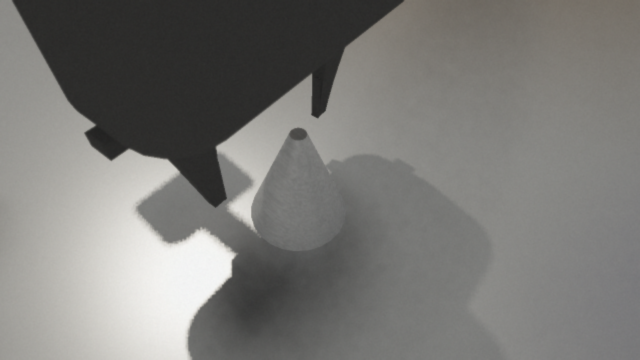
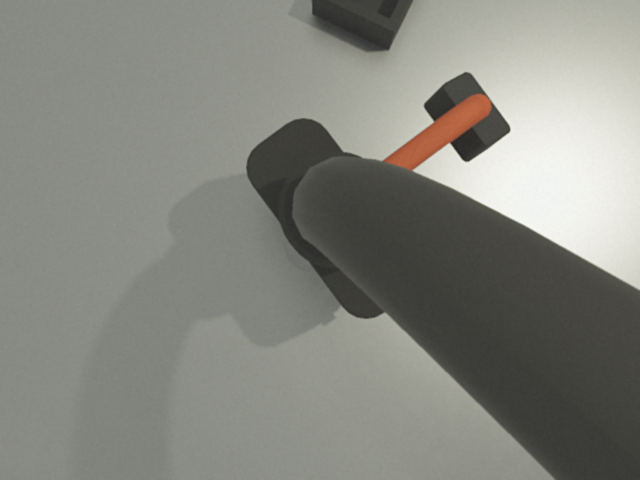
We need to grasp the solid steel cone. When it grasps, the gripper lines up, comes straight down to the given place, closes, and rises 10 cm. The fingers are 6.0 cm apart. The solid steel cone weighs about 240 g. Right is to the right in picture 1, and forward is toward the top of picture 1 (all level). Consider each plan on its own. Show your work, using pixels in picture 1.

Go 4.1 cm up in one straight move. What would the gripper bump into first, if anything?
Path of the gripper's tip: [272, 153] to [267, 78]
Height above the table: 2.5 cm to 6.6 cm
Nothing is in the way.
Answer: Nothing

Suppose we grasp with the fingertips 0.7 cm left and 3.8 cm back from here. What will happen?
Open fingertips: [186, 284] and [295, 179]
Their height above the table: 2.5 cm
Way in: a finger hits the solid steel cone at [299, 141].
Answer: A finger hits the solid steel cone on the way in.

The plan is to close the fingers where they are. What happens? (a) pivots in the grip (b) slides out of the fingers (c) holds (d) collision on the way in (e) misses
Open fingertips: [223, 196] and [314, 117]
Their height above the table: 2.5 cm
Way in: clear.
Between the pads: nothing. They close 0.2 cm to the side of it.
Answer: e

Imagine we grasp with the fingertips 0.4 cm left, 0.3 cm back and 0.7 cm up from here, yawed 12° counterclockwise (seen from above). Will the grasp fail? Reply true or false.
Open fingertips: [223, 197] and [294, 104]
Their height above the table: 3.2 cm
Way in: clear.
Between the pads: nothing. They close 0.6 cm to the side of it.
Answer: true
